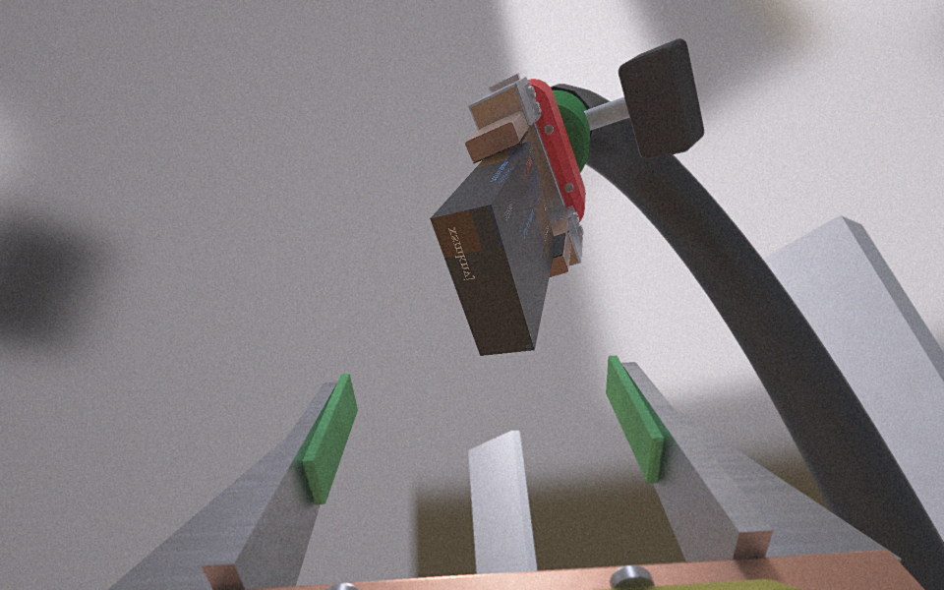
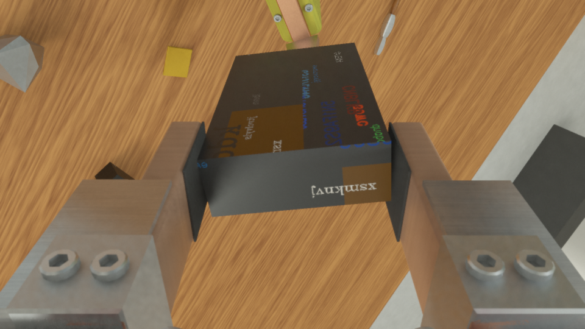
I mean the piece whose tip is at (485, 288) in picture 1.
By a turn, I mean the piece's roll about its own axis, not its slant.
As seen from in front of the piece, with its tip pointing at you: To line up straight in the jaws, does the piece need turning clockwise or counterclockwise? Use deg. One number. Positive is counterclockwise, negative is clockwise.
7
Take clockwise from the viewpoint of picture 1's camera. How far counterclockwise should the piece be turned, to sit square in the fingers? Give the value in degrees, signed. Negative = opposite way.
7
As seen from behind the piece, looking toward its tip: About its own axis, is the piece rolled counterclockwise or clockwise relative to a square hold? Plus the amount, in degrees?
counterclockwise, 7°
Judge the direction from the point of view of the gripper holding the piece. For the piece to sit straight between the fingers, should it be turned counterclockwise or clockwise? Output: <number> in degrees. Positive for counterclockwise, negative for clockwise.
-7
